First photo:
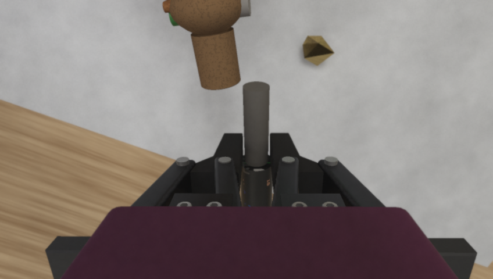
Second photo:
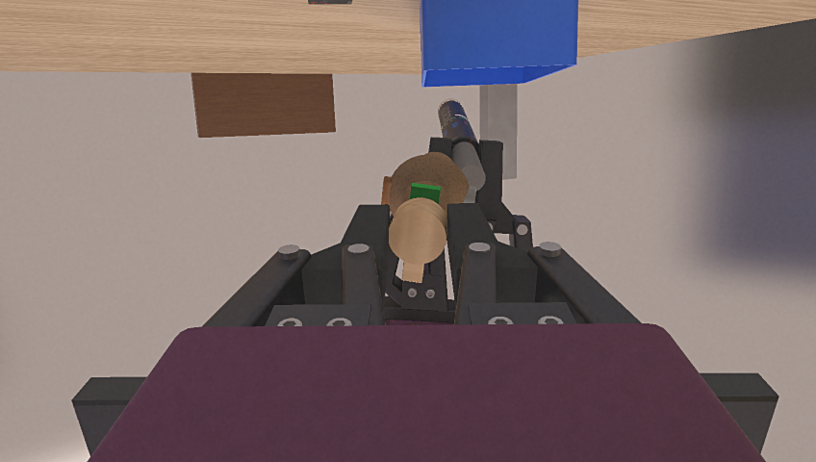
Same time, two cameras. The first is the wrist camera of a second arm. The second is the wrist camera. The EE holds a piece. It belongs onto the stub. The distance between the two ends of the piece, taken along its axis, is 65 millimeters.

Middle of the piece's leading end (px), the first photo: [220, 82]
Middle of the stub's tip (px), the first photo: [256, 86]
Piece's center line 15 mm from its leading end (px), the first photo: [214, 45]
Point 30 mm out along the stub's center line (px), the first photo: [255, 5]
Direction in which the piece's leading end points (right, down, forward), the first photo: [0.13, 0.86, 0.49]
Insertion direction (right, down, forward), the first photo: [0.02, 0.85, 0.52]
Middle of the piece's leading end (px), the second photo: [434, 172]
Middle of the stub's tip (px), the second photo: [471, 178]
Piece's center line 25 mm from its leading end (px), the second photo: [429, 192]
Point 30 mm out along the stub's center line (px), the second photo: [480, 206]
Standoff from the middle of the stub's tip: 1 mm
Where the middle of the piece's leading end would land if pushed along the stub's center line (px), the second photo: [434, 171]
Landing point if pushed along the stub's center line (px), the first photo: [221, 85]
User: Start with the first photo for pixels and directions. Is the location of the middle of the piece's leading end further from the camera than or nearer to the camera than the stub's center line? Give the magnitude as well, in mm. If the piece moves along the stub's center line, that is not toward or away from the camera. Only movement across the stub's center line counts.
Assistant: 3 mm further
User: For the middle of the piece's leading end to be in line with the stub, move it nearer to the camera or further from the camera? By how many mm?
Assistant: 3 mm nearer
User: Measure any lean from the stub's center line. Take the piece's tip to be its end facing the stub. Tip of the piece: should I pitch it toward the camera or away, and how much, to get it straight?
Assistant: Away, 2°
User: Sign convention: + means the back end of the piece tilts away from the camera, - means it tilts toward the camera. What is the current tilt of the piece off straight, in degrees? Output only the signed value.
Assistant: +2
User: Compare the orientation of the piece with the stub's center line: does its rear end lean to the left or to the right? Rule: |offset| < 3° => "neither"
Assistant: Left
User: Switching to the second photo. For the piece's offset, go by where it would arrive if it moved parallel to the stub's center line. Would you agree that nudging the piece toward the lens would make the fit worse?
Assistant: Yes
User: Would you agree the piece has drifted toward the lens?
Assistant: Yes
